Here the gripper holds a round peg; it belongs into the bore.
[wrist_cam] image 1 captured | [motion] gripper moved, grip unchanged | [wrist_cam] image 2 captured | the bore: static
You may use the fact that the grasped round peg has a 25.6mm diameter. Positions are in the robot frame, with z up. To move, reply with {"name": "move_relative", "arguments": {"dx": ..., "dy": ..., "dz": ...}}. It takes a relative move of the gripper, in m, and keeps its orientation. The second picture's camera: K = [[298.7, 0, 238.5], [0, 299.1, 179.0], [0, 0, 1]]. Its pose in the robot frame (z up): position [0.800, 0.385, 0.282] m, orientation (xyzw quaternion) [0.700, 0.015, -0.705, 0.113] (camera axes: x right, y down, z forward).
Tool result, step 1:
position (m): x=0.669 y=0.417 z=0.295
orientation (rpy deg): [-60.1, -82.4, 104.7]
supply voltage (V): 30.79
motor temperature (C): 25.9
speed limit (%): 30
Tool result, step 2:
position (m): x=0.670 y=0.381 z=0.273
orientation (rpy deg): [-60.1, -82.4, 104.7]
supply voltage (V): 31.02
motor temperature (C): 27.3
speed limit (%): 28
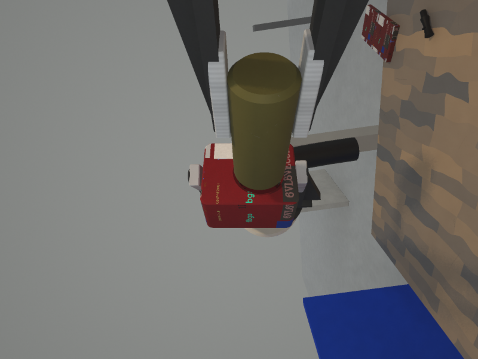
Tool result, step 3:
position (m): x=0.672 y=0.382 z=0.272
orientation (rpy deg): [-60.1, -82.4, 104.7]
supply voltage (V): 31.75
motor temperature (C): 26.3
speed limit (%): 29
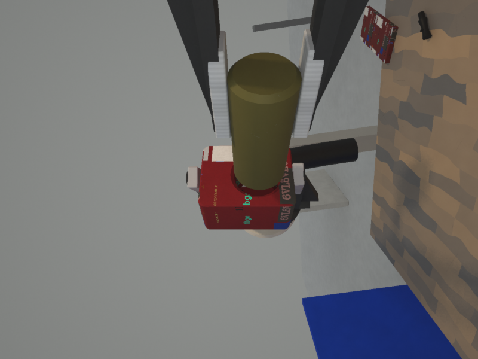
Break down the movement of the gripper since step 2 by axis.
x=0.002 y=0.001 z=-0.001

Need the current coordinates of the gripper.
x=0.672 y=0.382 z=0.272
